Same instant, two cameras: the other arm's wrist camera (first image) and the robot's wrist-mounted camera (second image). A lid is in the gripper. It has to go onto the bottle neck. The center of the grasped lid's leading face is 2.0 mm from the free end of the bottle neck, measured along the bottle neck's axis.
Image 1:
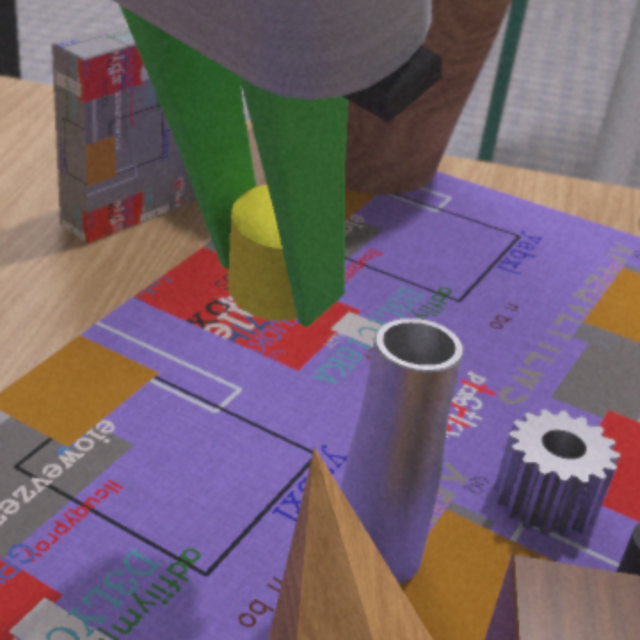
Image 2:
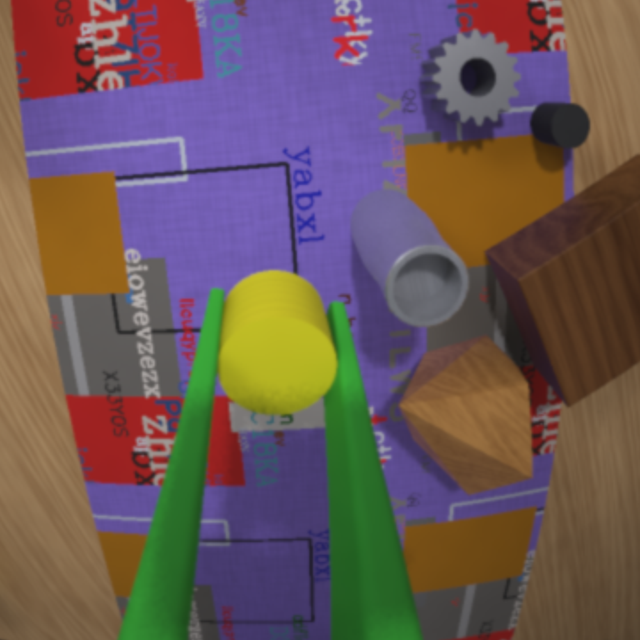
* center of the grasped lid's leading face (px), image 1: (277,287)
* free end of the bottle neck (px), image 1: (419,343)
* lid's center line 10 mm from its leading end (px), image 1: (279,259)
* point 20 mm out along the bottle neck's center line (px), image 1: (432,277)
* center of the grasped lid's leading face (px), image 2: (272,316)
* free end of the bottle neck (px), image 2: (427,287)
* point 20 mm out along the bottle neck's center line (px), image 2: (445,314)
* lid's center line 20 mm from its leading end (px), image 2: (276,357)
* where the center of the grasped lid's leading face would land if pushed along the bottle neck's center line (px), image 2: (273,313)
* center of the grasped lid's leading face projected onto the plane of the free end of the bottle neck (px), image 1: (276,293)

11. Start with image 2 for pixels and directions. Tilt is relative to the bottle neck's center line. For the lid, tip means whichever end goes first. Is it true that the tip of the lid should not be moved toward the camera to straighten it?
Yes

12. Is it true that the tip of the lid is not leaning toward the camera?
No

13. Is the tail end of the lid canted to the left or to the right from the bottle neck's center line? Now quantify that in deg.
right, 2.1°

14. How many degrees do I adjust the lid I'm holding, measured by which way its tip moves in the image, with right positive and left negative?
2.1°

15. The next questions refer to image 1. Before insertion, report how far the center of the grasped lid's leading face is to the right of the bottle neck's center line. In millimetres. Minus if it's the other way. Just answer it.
-38.6

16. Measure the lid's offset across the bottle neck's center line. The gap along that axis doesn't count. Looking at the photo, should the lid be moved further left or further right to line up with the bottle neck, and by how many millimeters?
Further right, 38.6 mm
